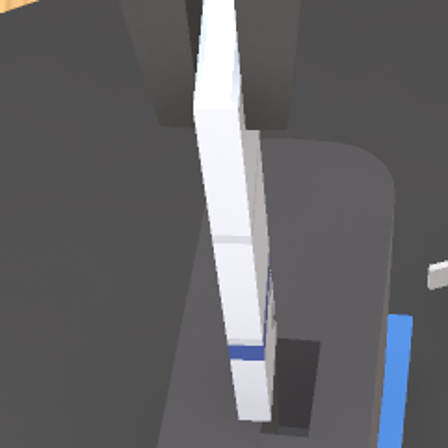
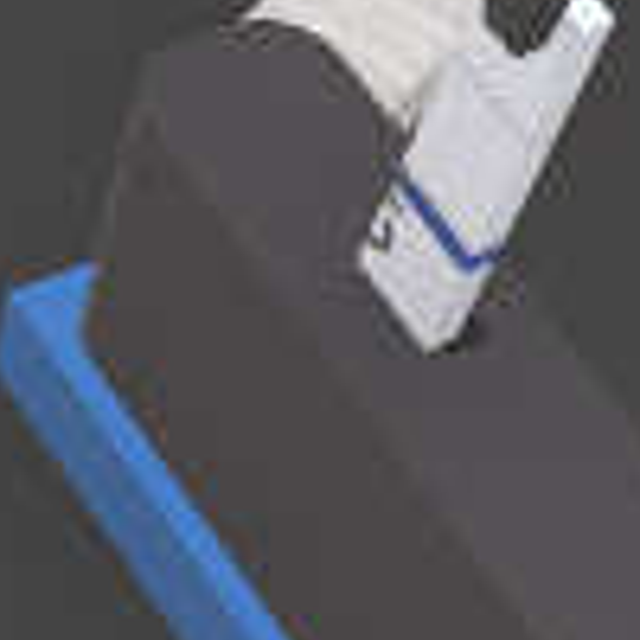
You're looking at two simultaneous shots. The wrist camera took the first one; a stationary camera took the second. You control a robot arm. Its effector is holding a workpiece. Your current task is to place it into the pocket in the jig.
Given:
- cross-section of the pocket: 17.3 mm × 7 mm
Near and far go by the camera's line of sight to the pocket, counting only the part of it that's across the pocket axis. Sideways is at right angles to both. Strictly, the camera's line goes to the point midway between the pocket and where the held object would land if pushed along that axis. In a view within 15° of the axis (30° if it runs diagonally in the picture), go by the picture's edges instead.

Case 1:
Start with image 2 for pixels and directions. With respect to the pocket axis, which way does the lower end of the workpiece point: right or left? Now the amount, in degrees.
5° left
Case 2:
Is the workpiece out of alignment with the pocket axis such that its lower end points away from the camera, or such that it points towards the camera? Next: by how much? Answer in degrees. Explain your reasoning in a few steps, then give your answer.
If it were straight, the workpiece would be seen about 41° from end-on
It's seen about 36° from end-on
Its back end leans 41 - 36 = 5° towards the camera, so its lower end points away from the camera
So: 5° away
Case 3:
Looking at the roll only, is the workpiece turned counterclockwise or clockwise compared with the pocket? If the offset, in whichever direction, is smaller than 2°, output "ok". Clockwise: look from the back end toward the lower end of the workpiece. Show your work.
Across its lower end, its midline runs from (373, 261) to (434, 342)
Matched to the pocket, that would run from (376, 260) to (431, 344)
So it's rolled about 4° counterclockwise
So: Counterclockwise
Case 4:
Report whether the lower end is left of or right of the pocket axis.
Left
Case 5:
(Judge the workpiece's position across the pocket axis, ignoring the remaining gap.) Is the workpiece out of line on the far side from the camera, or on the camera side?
On the camera side, 3.7 mm.
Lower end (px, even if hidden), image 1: (258, 377)
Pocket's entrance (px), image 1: (291, 386)
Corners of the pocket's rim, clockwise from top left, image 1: (275, 337), (320, 341), (308, 437), (260, 433)
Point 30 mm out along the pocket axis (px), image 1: (286, 255)
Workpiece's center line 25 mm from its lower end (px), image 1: (247, 287)
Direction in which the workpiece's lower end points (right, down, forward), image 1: [0.01, 0.45, 0.90]
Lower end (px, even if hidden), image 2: (403, 301)
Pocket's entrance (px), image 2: (431, 298)
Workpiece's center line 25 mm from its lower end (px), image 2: (456, 193)
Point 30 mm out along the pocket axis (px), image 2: (479, 146)
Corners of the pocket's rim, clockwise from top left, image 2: (370, 257), (415, 241), (492, 339), (446, 356)
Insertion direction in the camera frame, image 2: [-0.05, 0.72, 0.69]
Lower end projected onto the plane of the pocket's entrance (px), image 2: (400, 311)
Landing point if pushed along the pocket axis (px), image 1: (258, 384)
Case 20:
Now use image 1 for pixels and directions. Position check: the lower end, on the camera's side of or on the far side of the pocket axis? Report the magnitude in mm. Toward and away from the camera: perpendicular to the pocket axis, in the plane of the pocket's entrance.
0.6 mm to the far side
